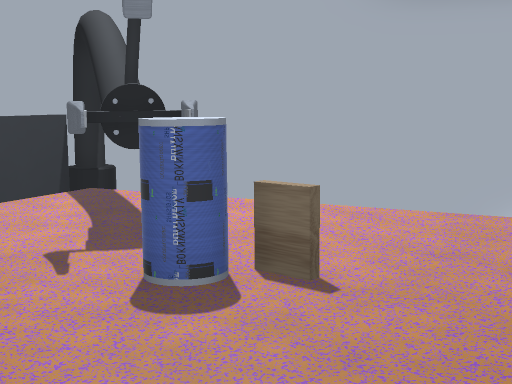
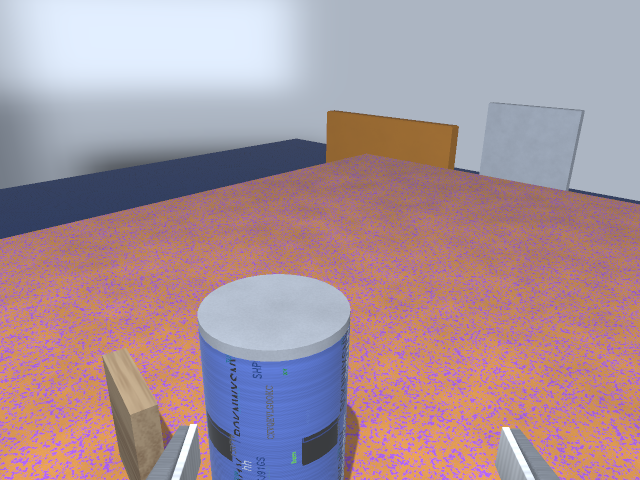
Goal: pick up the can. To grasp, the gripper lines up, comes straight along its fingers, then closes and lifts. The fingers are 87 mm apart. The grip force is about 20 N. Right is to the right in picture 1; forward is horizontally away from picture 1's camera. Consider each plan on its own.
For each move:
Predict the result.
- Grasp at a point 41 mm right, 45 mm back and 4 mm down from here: A finger catches its edge, and pushes it aside.
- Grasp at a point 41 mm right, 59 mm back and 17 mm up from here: The fingers miss it, and close on air.
